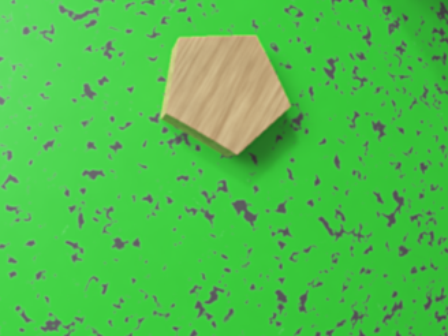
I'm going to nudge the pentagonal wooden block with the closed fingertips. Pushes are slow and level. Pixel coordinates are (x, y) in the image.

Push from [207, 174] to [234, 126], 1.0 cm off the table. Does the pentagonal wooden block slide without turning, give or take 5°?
No.
